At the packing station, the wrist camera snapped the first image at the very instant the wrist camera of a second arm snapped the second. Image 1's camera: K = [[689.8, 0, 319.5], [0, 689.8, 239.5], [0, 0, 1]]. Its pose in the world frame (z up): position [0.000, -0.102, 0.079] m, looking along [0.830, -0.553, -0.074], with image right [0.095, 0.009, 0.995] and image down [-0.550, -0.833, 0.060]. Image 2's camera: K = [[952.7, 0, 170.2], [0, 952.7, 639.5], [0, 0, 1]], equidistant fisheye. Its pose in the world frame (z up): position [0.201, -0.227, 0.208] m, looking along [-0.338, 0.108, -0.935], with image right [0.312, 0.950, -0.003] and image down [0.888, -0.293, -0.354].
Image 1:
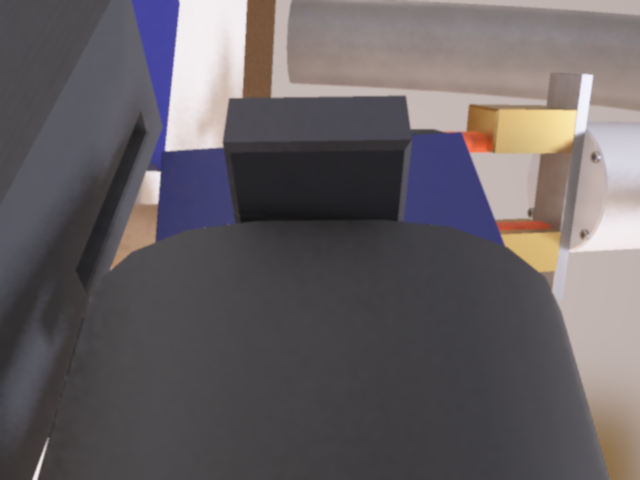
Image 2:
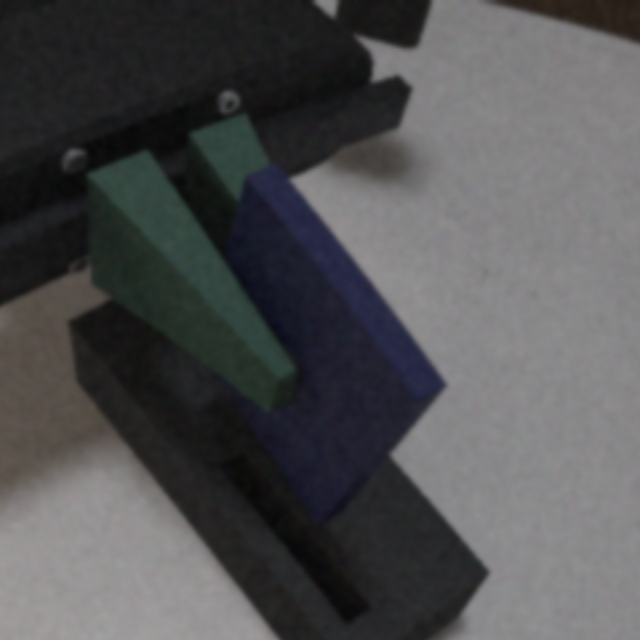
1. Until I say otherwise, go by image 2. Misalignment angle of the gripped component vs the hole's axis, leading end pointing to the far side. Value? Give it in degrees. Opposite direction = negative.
+9
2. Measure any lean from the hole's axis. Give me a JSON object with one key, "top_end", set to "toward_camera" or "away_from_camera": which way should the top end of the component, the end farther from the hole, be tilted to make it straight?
{"top_end": "away_from_camera"}
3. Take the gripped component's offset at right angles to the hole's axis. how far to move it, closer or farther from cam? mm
closer, 15.3 mm
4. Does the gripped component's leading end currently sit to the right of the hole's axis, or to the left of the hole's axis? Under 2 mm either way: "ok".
left
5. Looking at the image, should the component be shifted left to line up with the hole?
No
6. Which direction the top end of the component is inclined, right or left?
It is inclined to the right.
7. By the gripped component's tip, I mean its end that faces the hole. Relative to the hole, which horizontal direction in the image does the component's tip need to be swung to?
Right
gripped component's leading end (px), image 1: (158,243)
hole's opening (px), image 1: (117,192)
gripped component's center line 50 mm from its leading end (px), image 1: (424,224)
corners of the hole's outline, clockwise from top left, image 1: (142,108), (148,131), (87,291), (77,269)
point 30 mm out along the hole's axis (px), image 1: (259,200)
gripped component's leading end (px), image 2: (270,431)
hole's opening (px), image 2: (293,532)
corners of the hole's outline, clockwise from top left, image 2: (218,464), (242,450), (371,606), (347,623)
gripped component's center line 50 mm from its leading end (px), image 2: (326,313)
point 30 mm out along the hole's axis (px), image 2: (311,460)
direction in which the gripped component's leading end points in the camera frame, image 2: [-0.09, 0.18, 0.98]
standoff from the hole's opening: 14.0 mm
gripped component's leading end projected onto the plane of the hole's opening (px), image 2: (264,465)
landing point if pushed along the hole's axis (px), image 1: (84,239)
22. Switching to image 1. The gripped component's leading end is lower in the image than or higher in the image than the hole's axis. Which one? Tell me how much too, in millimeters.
lower, 9.6 mm
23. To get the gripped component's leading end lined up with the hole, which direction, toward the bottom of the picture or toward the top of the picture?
up
